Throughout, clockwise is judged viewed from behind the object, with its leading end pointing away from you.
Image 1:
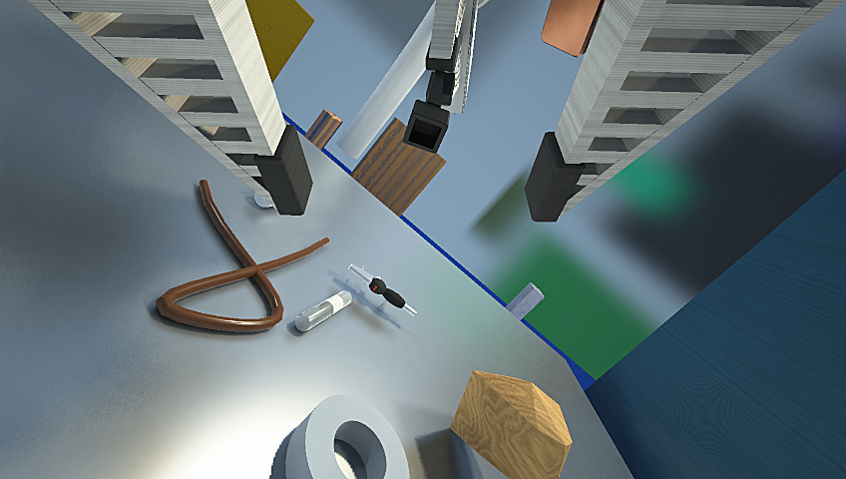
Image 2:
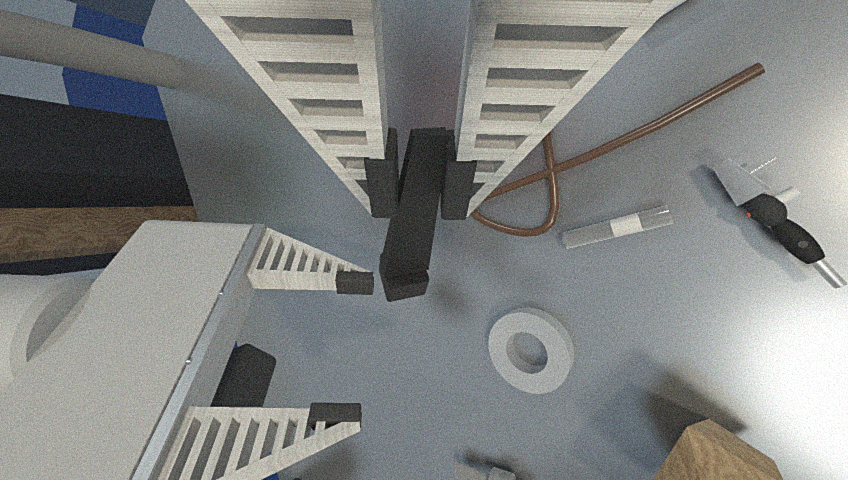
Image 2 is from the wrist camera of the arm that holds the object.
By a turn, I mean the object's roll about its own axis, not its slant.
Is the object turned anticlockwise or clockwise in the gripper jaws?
Anticlockwise
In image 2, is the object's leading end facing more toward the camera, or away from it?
Away
